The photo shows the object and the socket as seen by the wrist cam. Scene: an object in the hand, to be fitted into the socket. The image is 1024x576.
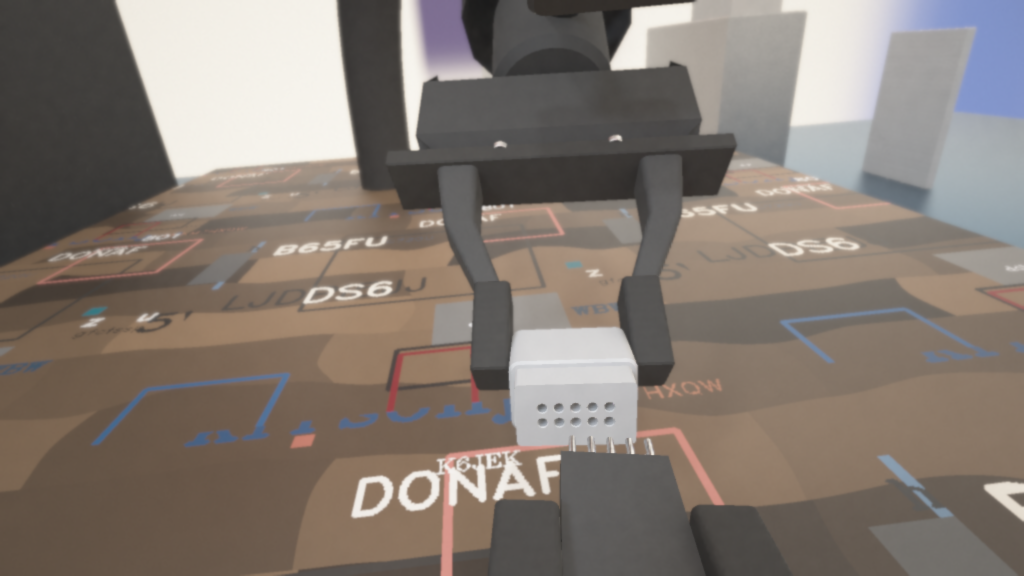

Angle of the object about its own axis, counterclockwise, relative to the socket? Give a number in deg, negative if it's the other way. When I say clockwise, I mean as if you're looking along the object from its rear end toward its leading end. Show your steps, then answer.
Across its leading end, its midline runs from [568, 445] to [650, 449]
Matched to the socket, that would run from [568, 447] to [650, 447]
So it's rolled about 3° clockwise
So: -3
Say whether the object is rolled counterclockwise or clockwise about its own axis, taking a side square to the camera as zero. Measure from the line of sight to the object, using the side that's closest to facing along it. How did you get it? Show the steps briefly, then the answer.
Across its leading end, its midline runs from [568, 445] to [650, 449]
Square to the camera, that would run from [568, 451] to [650, 443]
So it's rolled about 10° clockwise
So: clockwise
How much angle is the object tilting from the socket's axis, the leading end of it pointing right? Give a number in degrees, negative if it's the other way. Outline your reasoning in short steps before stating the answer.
Leading end at [609, 447]
20 mm back along its center line: [621, 531]
If it were straight, that would be at [626, 529]
The difference has a component of 5.6 px left
At about 6.64 px/mm, that's 5.6 / 6.64 = 0.8 mm
Its rear end leans asin(0.8 / 20) = 2° that way, so its leading end points right
So: 2
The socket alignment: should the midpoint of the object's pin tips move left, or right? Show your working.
Leading end at [609, 447], socket at [575, 415]
Gap along the axis ≈ 11.2 mm
Pushed straight in, it lands at [601, 414]
Its miss has a component of 25.7 px right
Scale that way ≈ 4.8 px/mm
Offset = 25.7 / 4.8 = 5.4 mm
So: left
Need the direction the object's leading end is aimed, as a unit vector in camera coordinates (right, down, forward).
[0.08, -0.35, 0.93]
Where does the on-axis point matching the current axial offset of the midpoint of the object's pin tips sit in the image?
[580, 448]
